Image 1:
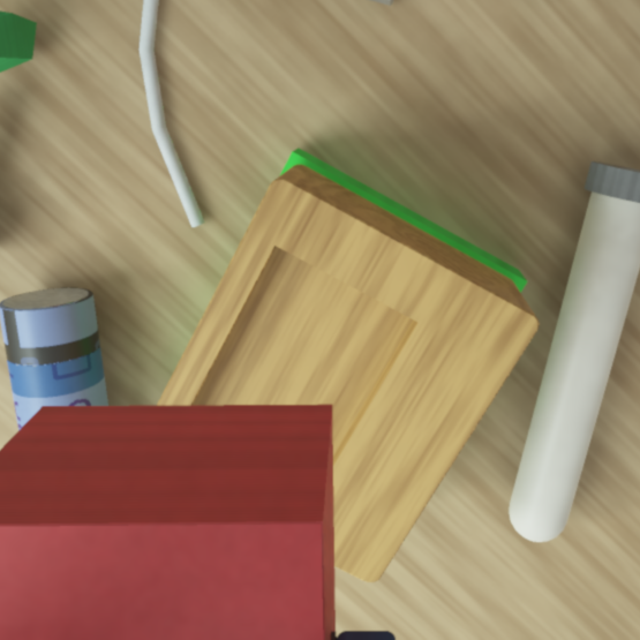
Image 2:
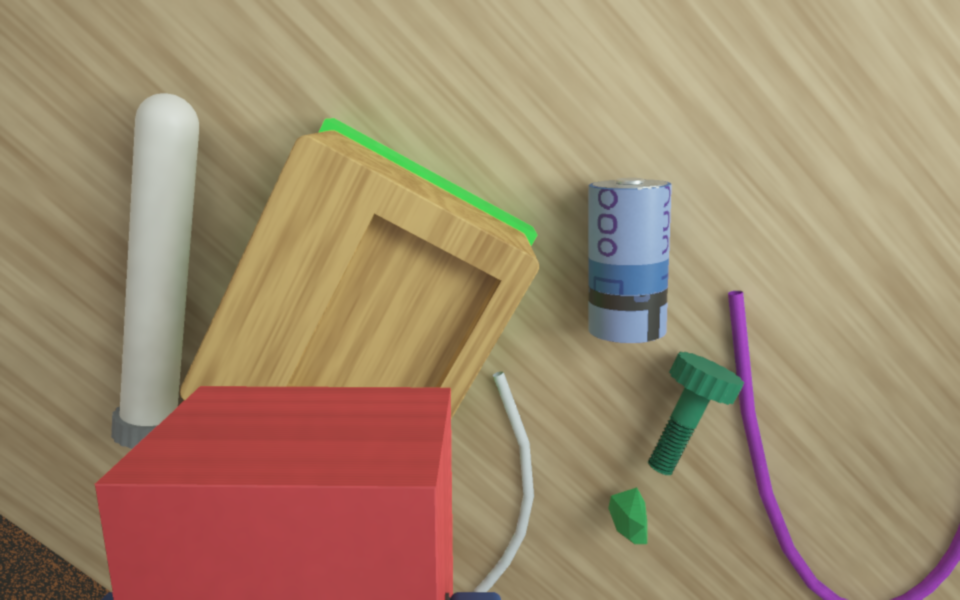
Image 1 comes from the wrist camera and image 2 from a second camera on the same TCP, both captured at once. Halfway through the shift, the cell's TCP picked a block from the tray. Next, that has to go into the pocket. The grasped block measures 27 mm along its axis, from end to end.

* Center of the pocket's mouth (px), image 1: (290, 385)
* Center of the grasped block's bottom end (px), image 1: (200, 598)
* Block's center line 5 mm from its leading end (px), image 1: (193, 623)
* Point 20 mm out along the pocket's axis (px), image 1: (279, 418)
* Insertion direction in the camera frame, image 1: [0.02, -0.25, 0.97]
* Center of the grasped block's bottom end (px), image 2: (336, 555)
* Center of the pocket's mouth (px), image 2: (389, 338)
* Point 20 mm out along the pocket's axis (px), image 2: (381, 364)
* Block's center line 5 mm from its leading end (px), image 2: (328, 577)
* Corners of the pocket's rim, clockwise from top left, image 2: (374, 213), (501, 280), (403, 451), (282, 394)
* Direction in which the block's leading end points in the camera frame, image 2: [0.02, -0.26, 0.97]
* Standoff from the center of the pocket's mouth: 89 mm
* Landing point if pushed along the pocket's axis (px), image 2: (393, 352)
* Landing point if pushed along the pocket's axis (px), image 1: (286, 369)
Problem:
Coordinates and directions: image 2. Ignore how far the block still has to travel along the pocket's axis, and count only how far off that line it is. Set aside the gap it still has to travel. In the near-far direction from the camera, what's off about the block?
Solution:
It's too far from the camera.
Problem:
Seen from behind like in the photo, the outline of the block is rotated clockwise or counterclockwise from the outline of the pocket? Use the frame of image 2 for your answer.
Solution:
counterclockwise
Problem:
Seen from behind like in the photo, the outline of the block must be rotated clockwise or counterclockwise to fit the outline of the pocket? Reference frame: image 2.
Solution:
clockwise
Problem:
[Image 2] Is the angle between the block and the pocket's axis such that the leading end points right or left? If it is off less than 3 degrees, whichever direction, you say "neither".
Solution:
neither
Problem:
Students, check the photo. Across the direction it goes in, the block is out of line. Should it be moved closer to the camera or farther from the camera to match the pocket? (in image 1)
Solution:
Farther
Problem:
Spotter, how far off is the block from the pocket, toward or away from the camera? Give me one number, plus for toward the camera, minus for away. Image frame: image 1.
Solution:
+4 mm
